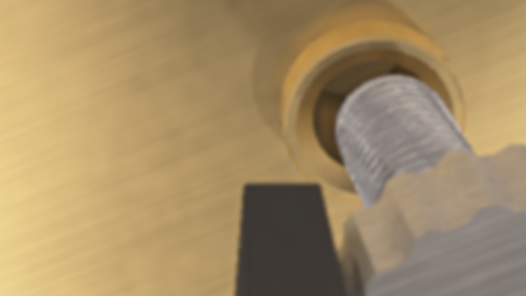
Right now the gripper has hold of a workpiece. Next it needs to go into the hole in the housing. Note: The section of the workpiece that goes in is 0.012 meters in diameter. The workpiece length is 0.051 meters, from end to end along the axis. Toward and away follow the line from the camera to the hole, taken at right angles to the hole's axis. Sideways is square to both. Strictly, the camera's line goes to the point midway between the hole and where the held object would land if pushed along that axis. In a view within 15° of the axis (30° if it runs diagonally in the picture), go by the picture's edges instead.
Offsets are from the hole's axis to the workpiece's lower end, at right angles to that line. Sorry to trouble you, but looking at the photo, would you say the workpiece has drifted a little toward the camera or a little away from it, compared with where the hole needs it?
toward

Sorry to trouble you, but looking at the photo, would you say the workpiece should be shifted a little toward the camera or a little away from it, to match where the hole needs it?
away

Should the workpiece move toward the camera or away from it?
away

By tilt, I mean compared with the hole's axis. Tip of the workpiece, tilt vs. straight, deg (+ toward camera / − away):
2°

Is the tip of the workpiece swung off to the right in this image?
No.

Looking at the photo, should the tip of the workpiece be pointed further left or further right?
It should be pointed further right.

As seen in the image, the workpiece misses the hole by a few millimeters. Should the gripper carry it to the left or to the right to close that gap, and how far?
To the left, 1.5 mm

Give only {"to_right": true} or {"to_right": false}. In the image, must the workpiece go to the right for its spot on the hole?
{"to_right": false}

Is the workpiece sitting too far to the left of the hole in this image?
No
